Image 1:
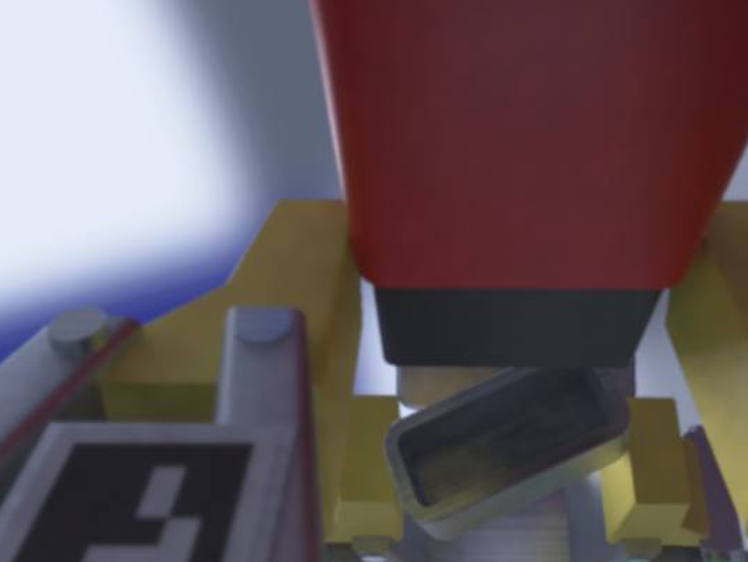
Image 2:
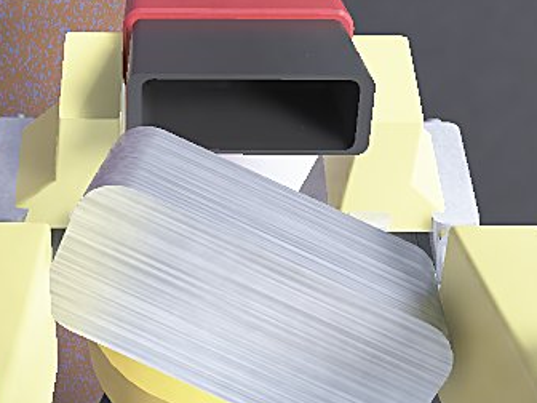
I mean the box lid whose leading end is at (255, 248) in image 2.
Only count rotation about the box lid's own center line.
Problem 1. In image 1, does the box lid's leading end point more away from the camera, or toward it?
Toward
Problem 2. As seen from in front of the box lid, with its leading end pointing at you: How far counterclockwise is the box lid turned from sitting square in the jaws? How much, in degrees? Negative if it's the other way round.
23
